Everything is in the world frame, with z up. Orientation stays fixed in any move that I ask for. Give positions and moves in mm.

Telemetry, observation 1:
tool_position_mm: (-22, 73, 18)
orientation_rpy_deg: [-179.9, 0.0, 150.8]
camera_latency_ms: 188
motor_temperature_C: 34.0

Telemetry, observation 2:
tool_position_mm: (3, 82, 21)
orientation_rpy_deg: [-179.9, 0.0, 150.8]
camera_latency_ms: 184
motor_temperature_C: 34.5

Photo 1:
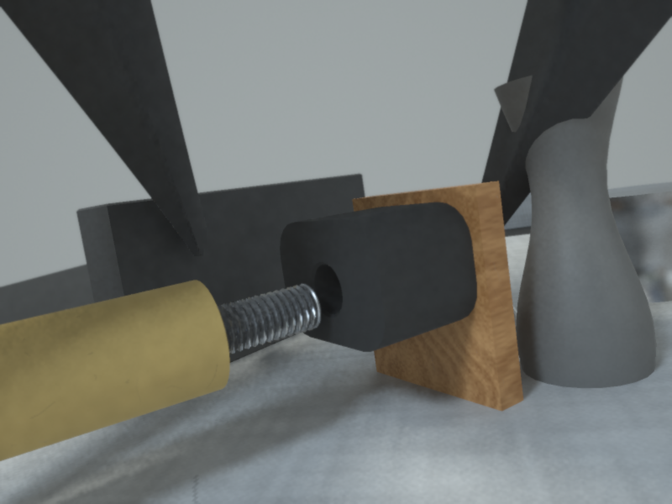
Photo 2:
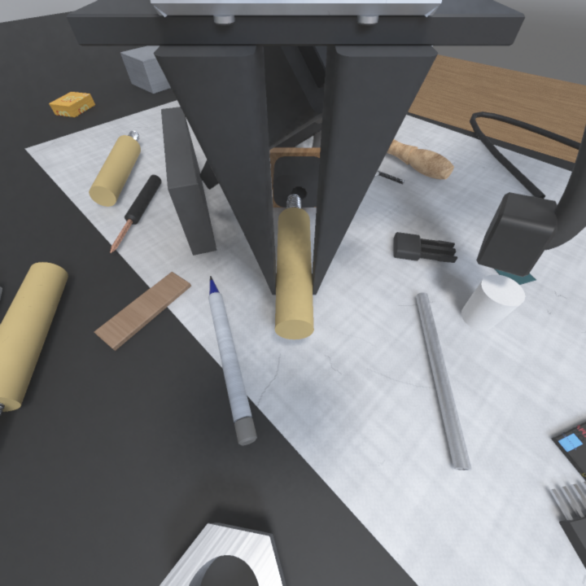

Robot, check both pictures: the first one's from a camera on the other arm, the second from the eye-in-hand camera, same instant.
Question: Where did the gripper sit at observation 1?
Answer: (-22, 73, 18)

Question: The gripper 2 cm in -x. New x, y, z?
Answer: (-17, 82, 21)
